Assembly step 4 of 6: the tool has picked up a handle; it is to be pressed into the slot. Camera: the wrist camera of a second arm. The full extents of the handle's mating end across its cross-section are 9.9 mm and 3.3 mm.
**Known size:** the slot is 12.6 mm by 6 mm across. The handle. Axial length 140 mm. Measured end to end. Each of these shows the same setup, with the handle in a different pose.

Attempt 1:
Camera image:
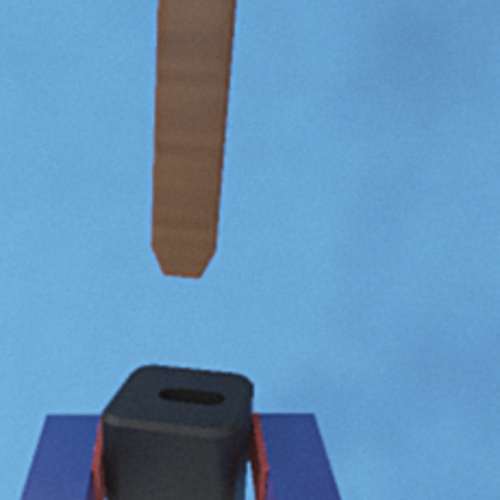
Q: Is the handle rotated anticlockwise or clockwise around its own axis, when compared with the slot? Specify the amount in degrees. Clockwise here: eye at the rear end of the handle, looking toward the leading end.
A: anticlockwise, 2 degrees
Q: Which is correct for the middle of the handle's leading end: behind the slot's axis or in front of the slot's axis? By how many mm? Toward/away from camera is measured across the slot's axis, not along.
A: in front, 11 mm
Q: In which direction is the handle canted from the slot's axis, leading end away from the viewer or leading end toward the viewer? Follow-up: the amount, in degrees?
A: 0 degrees
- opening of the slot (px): [191, 396]

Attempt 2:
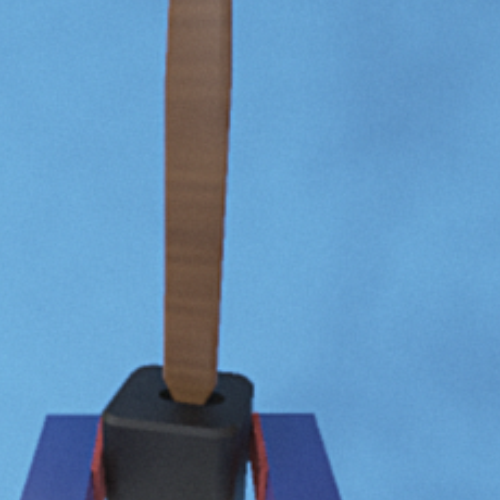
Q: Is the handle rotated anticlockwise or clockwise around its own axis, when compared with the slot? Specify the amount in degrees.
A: clockwise, 3 degrees
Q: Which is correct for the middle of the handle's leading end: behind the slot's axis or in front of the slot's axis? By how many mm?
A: in front, 2 mm
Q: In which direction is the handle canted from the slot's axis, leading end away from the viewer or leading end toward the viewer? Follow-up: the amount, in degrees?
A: 0 degrees
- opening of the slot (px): [191, 396]

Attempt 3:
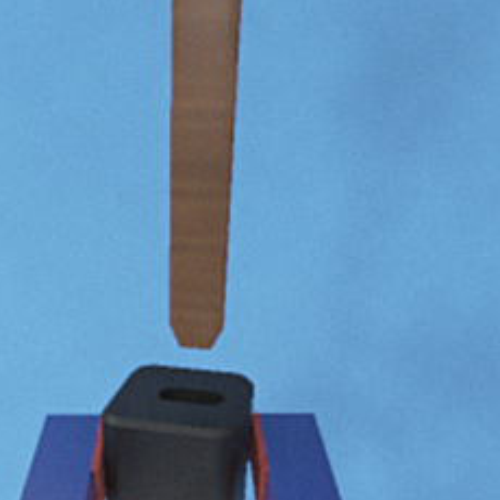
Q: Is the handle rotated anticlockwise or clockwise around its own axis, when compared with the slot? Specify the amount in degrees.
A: 0 degrees
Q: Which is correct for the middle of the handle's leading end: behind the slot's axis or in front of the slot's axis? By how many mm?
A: 0 mm
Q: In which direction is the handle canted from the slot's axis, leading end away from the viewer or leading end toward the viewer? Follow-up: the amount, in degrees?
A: 0 degrees
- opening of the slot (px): [191, 396]

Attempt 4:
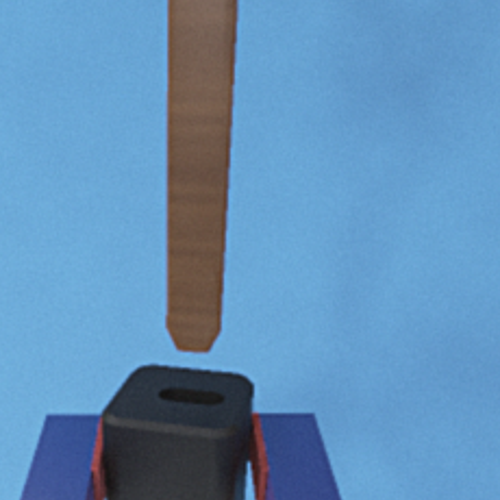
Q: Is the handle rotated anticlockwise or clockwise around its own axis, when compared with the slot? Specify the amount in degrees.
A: 0 degrees
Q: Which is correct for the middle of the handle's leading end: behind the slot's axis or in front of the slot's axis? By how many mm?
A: 0 mm
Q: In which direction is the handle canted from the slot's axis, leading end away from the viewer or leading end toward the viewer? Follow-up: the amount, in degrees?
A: 0 degrees
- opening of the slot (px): [191, 396]
